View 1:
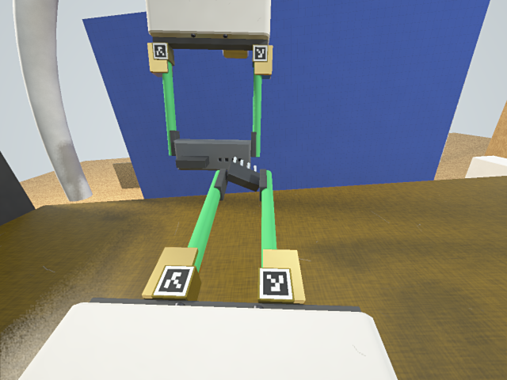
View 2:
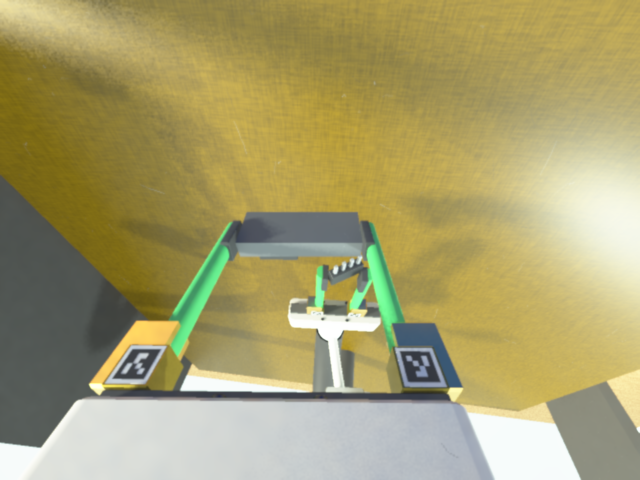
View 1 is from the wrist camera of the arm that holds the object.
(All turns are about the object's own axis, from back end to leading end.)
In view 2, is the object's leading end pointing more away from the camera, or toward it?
toward
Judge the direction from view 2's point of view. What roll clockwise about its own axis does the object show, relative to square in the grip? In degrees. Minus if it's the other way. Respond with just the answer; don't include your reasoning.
-27
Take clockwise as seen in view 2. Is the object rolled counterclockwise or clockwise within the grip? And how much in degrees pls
27° counterclockwise
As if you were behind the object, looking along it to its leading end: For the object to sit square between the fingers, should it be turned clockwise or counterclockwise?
counterclockwise
